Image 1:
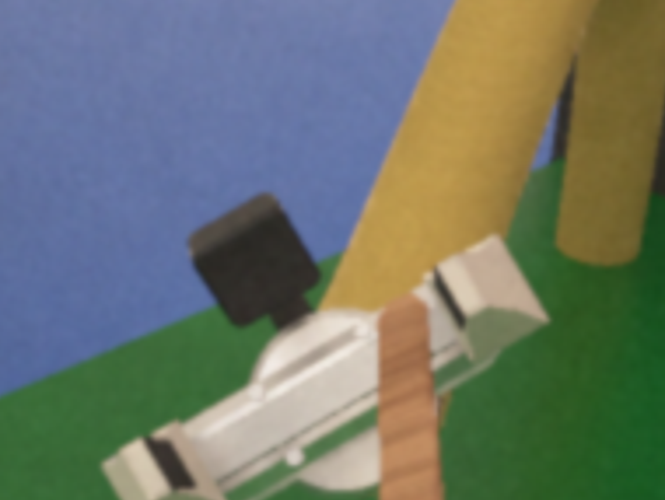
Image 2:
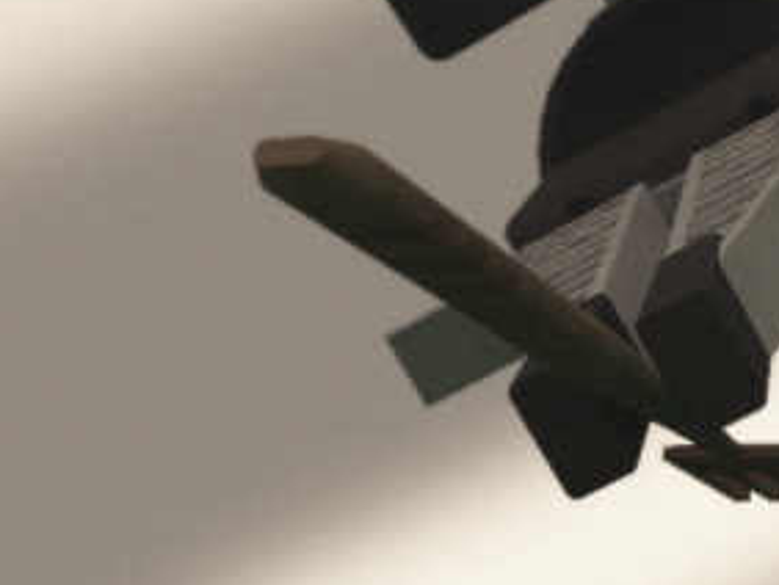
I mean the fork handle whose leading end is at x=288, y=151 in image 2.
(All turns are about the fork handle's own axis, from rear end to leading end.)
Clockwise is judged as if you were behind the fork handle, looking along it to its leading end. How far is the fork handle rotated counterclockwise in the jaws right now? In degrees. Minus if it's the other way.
25
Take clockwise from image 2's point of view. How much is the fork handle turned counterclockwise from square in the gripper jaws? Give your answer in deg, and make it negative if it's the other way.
-25
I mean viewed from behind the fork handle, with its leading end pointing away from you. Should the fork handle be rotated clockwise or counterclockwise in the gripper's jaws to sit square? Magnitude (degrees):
clockwise, 25°
